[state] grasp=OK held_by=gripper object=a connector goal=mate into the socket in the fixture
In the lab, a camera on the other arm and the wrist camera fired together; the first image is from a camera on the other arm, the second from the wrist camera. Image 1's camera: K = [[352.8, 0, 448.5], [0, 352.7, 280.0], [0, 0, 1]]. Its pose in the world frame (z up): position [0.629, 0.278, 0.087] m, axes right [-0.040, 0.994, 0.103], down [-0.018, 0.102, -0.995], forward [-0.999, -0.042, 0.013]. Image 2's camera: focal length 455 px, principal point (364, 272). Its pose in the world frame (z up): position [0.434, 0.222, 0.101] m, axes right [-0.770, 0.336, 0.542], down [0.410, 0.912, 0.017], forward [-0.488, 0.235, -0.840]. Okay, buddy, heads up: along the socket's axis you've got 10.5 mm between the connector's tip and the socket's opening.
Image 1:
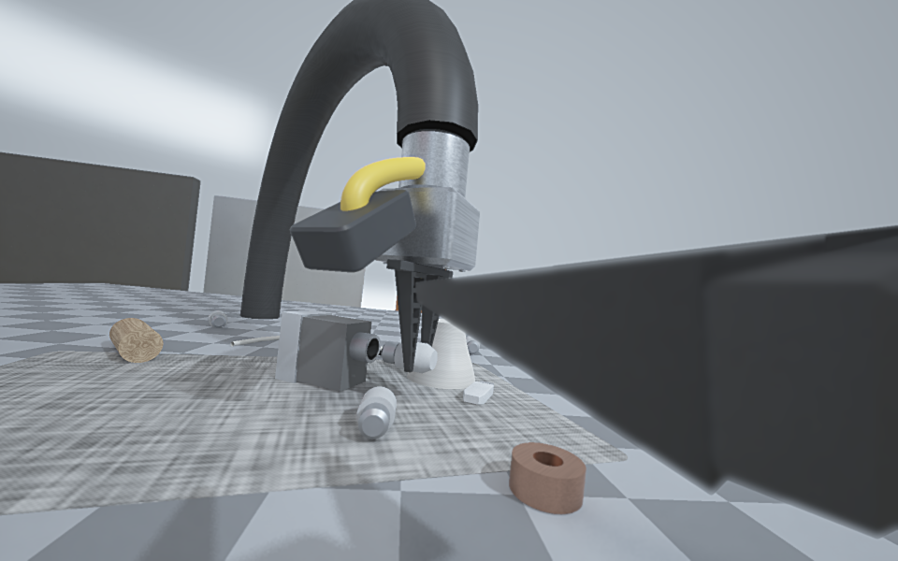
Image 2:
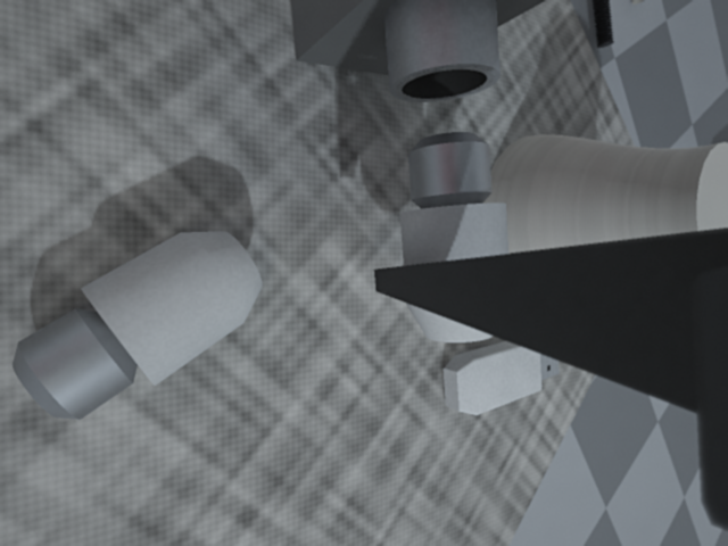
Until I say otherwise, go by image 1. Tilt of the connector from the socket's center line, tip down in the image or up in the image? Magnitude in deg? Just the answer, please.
0°
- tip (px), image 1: (385, 351)
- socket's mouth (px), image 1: (373, 348)
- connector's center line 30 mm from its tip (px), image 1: (421, 357)
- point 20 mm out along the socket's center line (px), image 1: (396, 353)
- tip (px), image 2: (447, 138)
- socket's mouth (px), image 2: (443, 85)
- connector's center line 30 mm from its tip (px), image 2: (456, 287)
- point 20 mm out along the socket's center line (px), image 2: (450, 186)
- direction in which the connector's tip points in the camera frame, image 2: [-0.08, -0.99, -0.07]
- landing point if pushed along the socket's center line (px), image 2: (443, 85)
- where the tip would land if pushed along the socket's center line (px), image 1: (373, 348)
